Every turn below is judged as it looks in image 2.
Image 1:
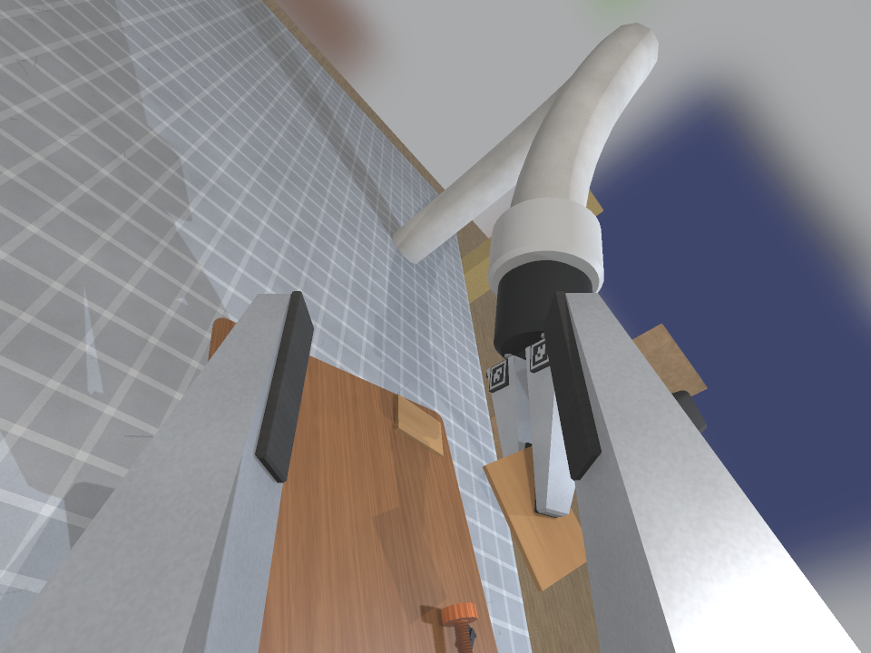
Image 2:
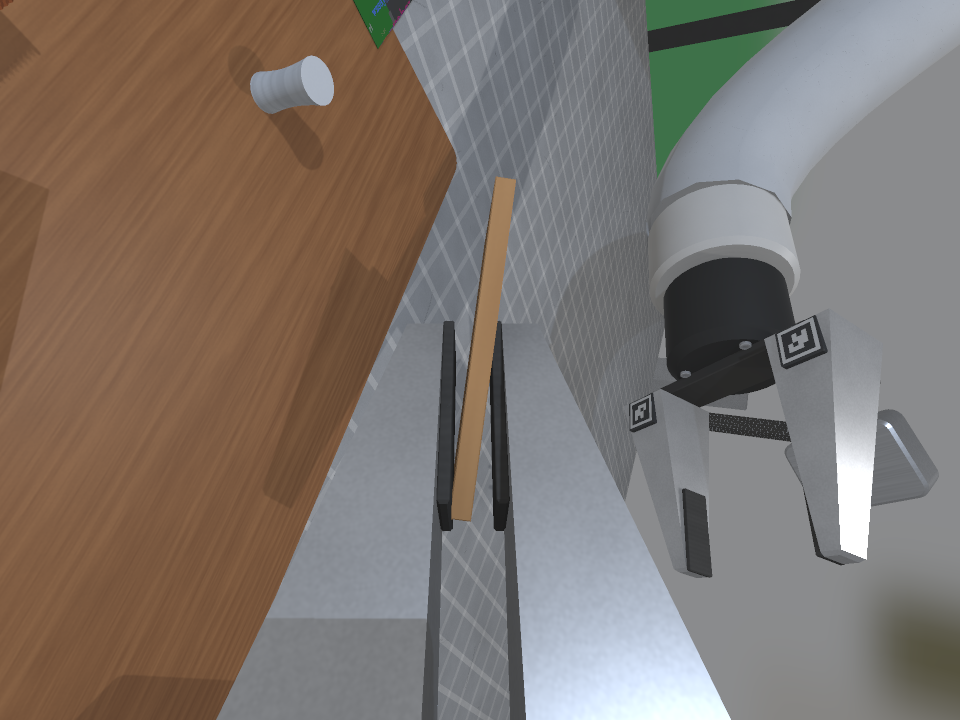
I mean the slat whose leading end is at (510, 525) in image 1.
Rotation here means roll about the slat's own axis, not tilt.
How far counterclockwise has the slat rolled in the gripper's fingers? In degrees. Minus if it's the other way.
-8
